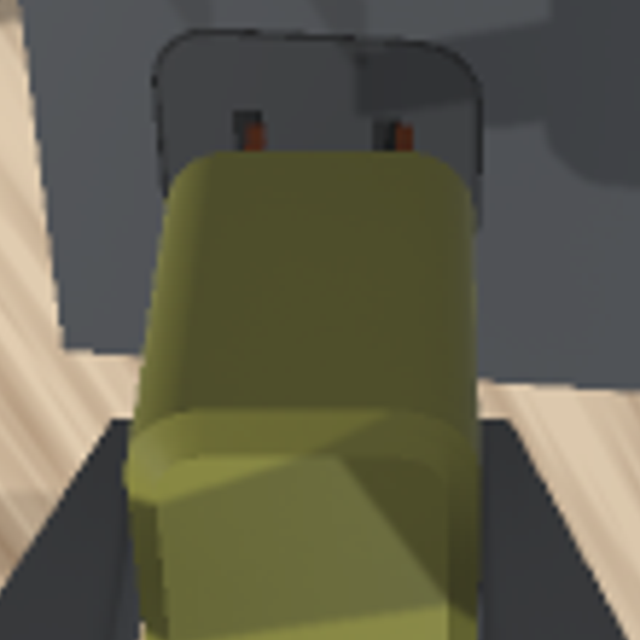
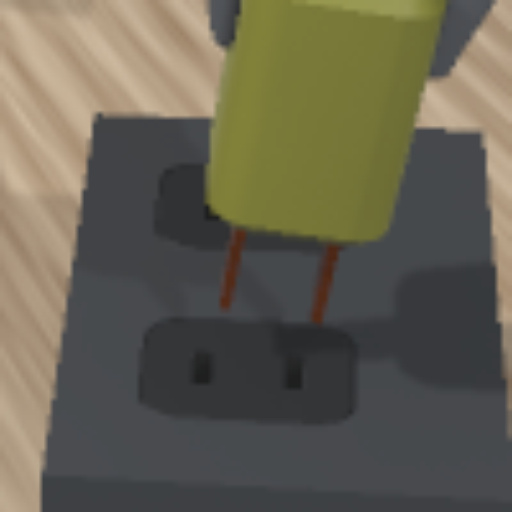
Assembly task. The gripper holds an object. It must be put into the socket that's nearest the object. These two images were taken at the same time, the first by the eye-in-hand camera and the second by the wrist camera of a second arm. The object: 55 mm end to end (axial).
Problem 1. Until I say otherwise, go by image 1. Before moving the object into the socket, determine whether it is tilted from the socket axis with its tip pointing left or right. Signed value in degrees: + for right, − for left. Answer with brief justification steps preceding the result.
Tip at (331, 153)
50 mm back along its center line: (308, 536)
If it were straight, that would be at (225, 531)
The difference has a component of 80.9 px right
At about 14.13 px/mm, that's 80.9 / 14.13 = 5.7 mm
Its back end leans asin(5.7 / 50) = 7° that way, so its tip points left
Final answer: -7

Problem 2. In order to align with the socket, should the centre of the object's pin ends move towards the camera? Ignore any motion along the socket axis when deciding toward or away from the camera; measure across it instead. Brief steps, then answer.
Image 1: tip at (331, 153), socket at (318, 150)
Image 2: tip at (270, 305), socket at (247, 370)
Let g be the gap along the axis, d the offset away from image 1's camera, and s the offset to the right in image 1
s ≈ 1.2 mm
In image 1 it looks -0.1 mm out along the axis: 0.55 g + 0.83 d = -0.1
In image 2 it looks 9.1 mm out along the axis: 0.8 g - 0.58 d - 0.15 s = 9.1
Solving: g = 7.8 mm, d = -5.3 mm
Final answer: No

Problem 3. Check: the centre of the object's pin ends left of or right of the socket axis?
Right

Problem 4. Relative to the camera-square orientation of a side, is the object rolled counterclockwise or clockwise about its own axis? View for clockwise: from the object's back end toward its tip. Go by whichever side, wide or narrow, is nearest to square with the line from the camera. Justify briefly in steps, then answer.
Across its tip, its midline runs from (250, 153) to (412, 153)
Square to the camera, that would run from (250, 148) to (412, 159)
So it's rolled about 4° counterclockwise
Final answer: Counterclockwise

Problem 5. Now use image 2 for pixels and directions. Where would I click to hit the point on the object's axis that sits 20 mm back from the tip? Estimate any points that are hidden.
(297, 182)

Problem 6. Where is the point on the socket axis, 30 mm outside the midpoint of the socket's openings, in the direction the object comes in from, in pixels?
(260, 184)

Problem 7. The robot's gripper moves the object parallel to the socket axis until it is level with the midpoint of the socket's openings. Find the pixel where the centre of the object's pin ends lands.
(266, 350)

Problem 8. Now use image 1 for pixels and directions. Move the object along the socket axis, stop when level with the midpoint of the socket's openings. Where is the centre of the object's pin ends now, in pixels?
(344, 107)
